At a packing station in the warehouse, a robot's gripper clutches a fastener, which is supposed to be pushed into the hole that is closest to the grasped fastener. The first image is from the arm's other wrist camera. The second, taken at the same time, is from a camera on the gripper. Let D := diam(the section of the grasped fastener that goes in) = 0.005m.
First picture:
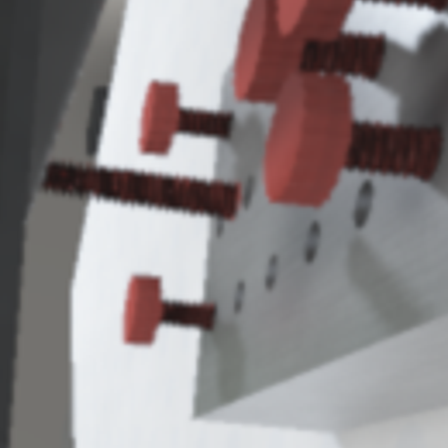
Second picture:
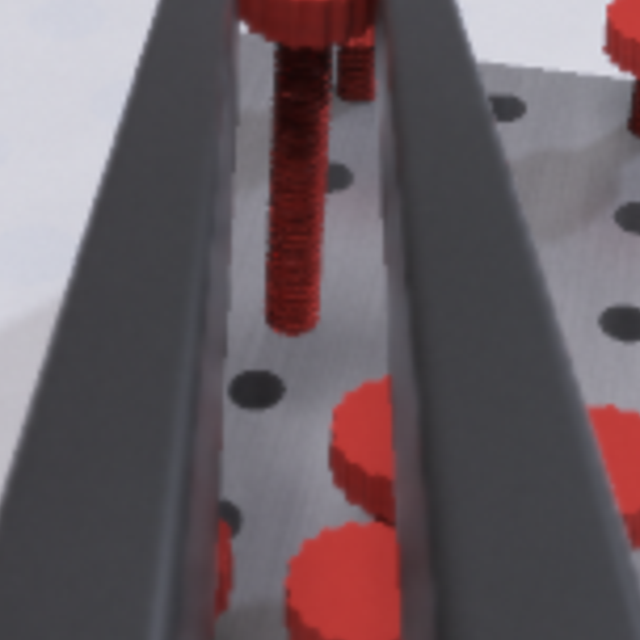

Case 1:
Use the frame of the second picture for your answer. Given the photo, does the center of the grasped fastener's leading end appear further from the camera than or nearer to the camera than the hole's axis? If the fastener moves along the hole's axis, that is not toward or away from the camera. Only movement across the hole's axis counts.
nearer

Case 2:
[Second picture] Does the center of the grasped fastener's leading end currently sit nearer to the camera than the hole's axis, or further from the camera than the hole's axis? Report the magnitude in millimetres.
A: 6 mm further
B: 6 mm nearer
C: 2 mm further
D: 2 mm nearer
D

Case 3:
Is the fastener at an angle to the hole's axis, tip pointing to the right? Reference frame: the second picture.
no

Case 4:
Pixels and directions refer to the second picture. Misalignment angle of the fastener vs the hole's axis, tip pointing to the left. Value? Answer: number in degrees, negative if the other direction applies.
2

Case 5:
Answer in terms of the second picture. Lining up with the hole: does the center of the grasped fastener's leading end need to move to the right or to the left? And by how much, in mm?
3 mm left

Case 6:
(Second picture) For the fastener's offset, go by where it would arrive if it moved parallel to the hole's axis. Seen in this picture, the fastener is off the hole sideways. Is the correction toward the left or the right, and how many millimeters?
Toward the left, 3 mm
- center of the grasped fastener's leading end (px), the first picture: [236, 202]
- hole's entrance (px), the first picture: [312, 242]
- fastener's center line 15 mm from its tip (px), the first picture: [117, 185]
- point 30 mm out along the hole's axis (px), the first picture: [76, 218]
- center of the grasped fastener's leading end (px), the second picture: [291, 319]
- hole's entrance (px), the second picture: [256, 389]
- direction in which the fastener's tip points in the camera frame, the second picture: [-0.04, 0.86, 0.51]
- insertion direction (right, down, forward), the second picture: [0.00, 0.86, 0.52]
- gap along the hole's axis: 10 mm
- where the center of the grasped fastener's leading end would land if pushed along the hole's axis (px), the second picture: [291, 405]
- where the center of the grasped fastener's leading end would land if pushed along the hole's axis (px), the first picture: [318, 210]

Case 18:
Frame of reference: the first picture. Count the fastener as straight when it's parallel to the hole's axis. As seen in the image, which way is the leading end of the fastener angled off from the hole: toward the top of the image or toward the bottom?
bottom

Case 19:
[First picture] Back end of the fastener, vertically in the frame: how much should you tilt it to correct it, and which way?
2°, down
